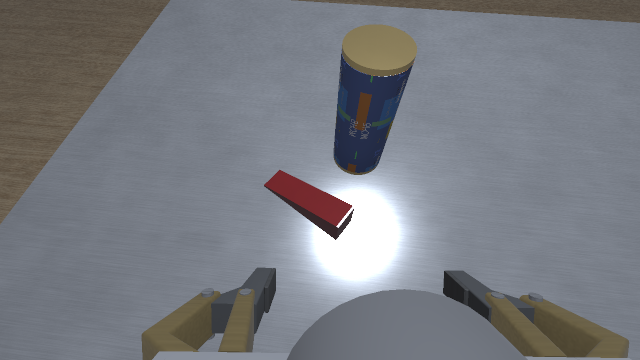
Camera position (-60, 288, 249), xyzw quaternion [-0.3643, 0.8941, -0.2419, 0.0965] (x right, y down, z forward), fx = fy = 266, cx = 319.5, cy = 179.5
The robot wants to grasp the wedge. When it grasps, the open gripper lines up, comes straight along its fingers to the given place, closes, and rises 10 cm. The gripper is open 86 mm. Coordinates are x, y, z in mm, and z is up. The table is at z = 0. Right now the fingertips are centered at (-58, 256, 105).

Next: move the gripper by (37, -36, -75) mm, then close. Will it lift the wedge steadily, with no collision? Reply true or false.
false

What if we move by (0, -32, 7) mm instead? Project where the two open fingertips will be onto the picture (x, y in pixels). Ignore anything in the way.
(319, 232) and (480, 234)

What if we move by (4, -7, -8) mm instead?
(282, 266) and (437, 268)

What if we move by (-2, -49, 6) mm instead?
(342, 214) and (495, 216)

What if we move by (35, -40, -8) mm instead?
(289, 194) and (423, 196)

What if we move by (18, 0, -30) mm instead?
(264, 267) and (399, 268)

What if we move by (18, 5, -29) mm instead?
(258, 272) and (395, 274)

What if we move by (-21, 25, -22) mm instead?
(273, 351) and (437, 354)

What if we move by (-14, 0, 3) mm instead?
(294, 299) and (471, 302)
